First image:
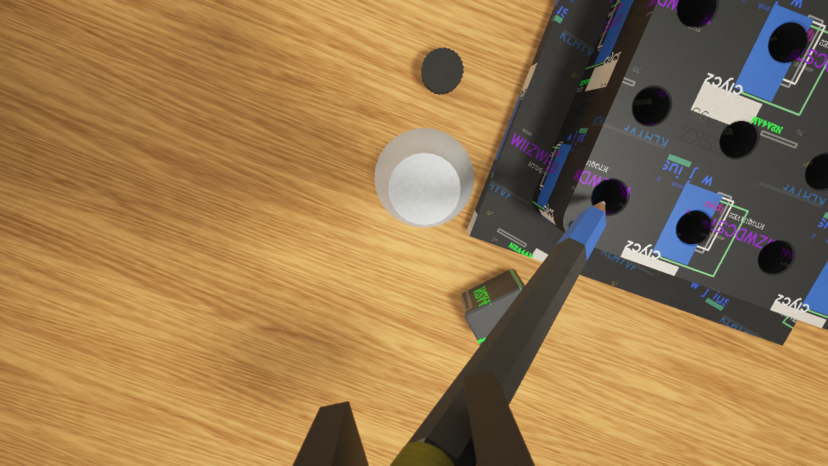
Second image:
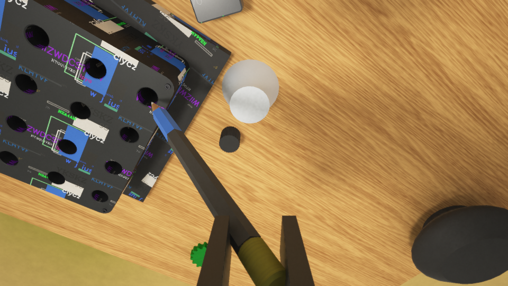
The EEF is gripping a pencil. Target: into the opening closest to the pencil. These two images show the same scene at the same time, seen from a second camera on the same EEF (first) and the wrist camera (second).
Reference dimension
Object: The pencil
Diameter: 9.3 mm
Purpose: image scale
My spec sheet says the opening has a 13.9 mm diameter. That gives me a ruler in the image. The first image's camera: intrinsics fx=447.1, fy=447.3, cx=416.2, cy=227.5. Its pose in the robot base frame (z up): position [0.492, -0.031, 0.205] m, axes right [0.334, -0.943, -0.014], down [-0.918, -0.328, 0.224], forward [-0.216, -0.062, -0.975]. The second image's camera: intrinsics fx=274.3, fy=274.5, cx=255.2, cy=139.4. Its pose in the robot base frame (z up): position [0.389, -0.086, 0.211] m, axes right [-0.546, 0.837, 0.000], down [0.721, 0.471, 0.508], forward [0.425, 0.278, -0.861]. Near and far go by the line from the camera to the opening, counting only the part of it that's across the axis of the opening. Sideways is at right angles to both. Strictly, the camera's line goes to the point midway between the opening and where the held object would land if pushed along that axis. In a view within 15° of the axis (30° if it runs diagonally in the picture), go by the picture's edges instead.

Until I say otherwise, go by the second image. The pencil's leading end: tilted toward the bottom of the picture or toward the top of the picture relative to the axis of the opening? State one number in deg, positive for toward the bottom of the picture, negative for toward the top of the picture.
0
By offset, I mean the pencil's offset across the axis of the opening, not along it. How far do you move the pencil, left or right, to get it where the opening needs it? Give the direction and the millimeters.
5.7 mm left
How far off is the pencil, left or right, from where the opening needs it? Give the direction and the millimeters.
5.7 mm right
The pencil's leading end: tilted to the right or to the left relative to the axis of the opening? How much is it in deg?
left, 31°
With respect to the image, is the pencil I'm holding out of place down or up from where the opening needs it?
down
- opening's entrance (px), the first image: (610, 197)
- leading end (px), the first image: (603, 202)
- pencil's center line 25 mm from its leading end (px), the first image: (590, 222)
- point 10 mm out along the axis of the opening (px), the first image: (621, 201)
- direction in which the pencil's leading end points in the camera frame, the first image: [0.51, -0.31, 0.81]
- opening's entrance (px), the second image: (147, 97)
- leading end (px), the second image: (152, 102)
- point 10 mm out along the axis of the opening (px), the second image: (142, 102)
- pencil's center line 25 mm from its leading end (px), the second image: (161, 116)
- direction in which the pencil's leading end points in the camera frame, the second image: [-0.51, -0.44, 0.74]
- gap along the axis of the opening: 8.0 mm
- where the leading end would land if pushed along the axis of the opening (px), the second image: (155, 98)
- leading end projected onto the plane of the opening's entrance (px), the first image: (595, 199)
